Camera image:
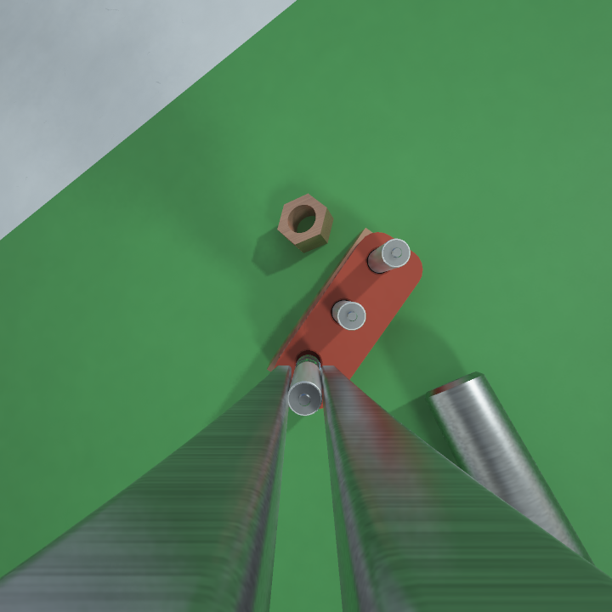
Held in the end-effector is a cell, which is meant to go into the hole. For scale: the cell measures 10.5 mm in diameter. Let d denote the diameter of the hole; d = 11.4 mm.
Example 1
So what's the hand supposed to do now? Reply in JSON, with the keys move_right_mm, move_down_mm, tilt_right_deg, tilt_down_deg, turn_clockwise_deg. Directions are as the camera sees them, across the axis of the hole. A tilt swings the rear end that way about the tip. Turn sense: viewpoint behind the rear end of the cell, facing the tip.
{"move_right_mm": 0.0, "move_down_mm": 0.0, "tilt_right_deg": 1, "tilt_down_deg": 0, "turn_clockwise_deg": 0}
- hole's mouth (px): (308, 363)
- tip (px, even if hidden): (308, 366)
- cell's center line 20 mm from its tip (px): (306, 378)
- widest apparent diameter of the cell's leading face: 24 px
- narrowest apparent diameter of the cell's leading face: 23 px
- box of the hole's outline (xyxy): [295, 350, 320, 375]
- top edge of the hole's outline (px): (308, 350)
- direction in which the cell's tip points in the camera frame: [0.03, -0.04, 1.00]
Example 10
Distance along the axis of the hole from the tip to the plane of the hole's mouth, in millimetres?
Can't tell exactly when looking along the axis: roughly 4 to 20 mm. A side view would settle it.
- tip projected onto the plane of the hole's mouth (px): (308, 363)
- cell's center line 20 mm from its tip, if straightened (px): (308, 378)
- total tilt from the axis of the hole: 1°
